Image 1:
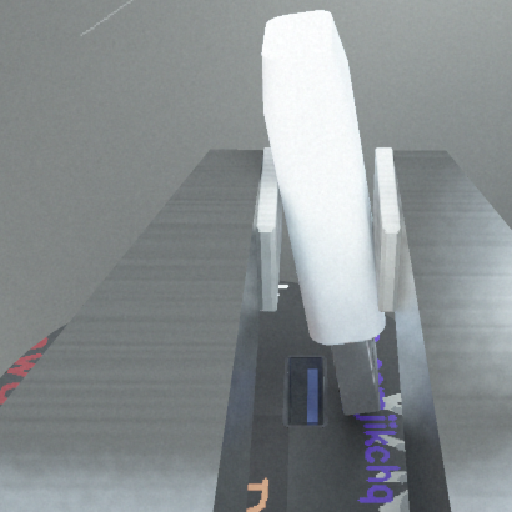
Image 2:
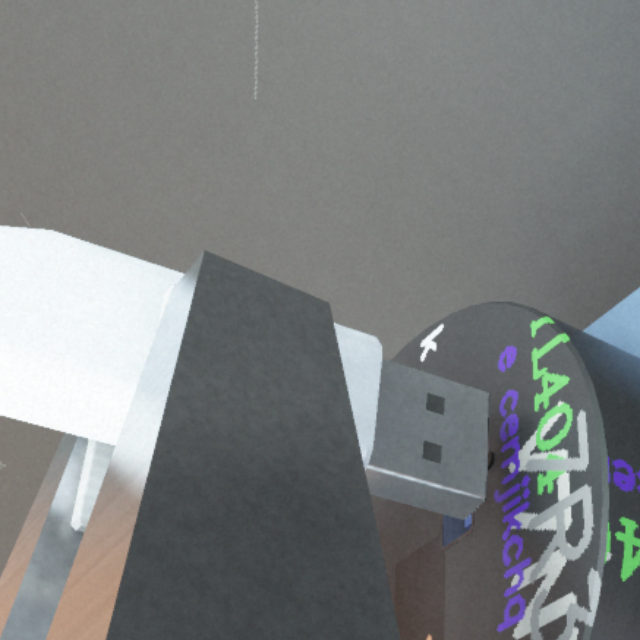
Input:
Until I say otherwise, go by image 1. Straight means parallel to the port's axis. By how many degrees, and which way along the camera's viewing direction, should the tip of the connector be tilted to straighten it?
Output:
2° away from the camera
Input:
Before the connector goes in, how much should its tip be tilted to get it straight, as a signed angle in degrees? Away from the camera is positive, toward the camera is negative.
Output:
+2°
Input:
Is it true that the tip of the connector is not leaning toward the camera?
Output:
No
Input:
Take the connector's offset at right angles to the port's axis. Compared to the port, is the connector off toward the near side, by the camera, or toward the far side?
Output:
Toward the near side, 1 mm.
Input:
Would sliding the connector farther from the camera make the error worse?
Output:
No
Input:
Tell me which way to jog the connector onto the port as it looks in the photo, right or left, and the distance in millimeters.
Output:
Left, 7 millimeters
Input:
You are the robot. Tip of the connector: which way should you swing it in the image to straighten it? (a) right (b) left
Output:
b
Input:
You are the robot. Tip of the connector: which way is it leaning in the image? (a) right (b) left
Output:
a
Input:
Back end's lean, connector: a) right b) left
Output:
b
